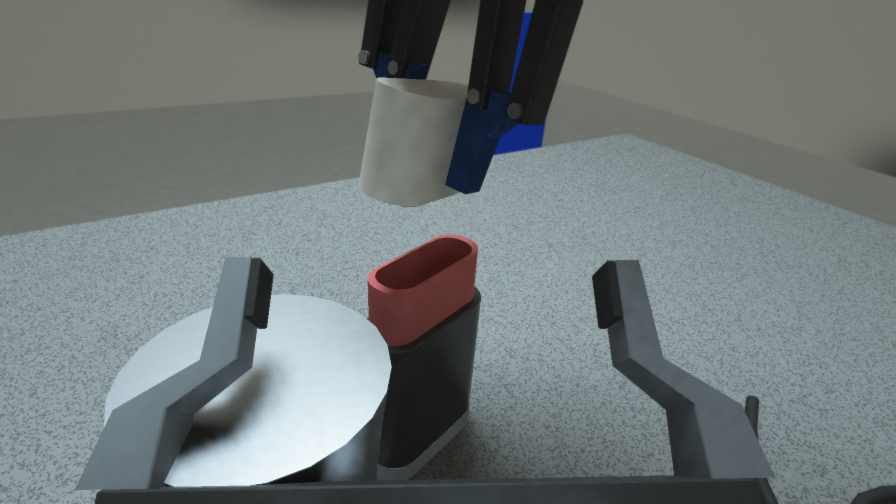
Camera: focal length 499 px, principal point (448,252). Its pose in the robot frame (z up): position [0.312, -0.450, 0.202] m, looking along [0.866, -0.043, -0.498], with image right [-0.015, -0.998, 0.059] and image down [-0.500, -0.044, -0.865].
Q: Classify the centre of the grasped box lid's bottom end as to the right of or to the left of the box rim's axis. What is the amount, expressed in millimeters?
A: Left, 3 mm
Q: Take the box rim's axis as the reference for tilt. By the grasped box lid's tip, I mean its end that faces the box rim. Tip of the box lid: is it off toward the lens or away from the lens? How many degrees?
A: Toward the lens, 4°
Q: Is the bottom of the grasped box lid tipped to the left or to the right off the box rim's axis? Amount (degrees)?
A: Left, 10°
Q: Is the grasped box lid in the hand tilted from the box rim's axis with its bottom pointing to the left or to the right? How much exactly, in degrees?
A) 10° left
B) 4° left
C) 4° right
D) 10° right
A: A
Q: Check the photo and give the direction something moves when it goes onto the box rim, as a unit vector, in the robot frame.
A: [0.00, 0.00, -1.00]
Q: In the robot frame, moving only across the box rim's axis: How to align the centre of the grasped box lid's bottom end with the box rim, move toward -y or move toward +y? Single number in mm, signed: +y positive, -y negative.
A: -3
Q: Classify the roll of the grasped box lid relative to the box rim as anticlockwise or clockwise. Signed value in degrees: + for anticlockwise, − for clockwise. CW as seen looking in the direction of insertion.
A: 7
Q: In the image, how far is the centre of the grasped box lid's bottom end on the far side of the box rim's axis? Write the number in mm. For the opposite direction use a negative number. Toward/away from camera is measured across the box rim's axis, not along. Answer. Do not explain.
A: 0
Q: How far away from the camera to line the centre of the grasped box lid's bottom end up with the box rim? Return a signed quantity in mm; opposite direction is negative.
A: 0
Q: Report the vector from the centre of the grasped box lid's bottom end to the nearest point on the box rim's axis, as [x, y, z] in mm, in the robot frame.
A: [0.1, -2.7, 0.0]
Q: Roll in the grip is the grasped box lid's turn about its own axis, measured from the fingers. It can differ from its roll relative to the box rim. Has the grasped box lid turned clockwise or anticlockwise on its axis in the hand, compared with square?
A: Anticlockwise
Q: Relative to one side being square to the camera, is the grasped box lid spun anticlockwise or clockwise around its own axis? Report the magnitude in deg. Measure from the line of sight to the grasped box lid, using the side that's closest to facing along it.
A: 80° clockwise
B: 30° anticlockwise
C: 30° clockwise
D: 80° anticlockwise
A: C
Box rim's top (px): (426,261)
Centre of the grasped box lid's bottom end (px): (422,185)
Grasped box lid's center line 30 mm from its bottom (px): (441,102)
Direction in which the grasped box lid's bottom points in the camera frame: [-0.23, 0.88, 0.42]
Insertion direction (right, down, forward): [-0.06, 0.87, 0.50]
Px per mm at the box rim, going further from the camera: 1.3
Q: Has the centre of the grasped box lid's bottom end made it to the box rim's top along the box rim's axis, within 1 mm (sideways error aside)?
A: No
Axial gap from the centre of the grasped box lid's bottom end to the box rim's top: 32 mm
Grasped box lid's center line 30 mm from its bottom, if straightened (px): (425,101)
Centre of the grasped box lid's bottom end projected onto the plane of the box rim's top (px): (419,261)
